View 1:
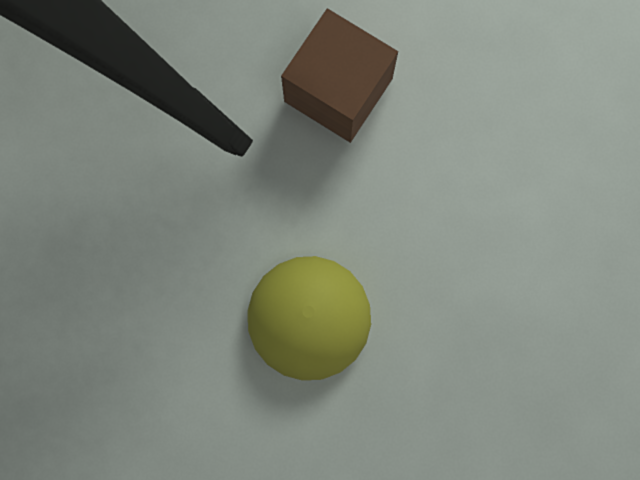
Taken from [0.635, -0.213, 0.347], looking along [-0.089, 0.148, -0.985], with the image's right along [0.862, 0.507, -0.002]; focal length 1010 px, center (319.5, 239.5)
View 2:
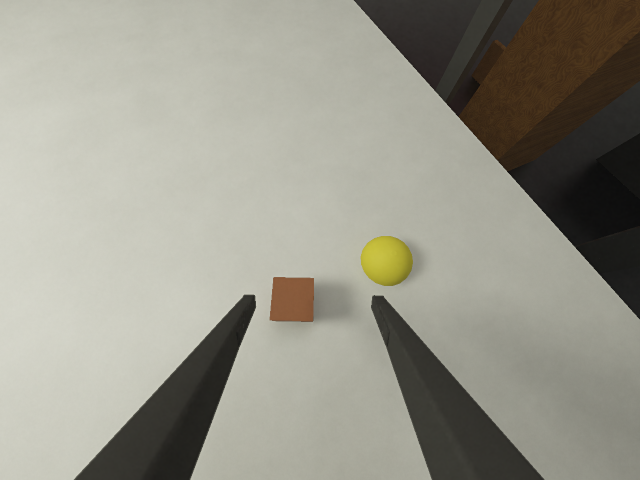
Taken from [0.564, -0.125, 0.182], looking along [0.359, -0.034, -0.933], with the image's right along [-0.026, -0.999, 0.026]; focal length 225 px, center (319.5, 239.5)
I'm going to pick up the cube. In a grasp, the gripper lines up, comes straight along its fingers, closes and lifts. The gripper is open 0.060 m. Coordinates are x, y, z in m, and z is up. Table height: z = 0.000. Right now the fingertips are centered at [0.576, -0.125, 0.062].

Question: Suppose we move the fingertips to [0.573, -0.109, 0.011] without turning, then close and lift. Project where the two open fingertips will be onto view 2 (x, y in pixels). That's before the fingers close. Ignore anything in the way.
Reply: [250, 313] and [333, 313]

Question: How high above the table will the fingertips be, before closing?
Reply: 0.011 m

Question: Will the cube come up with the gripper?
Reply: Yes.

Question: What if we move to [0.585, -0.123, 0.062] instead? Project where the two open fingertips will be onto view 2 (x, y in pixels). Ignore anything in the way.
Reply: [253, 285] and [366, 285]

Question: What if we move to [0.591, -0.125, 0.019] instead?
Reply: [271, 285] and [354, 286]

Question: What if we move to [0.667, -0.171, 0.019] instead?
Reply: [330, 194] and [400, 196]

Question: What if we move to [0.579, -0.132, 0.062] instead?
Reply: [270, 295] and [384, 296]
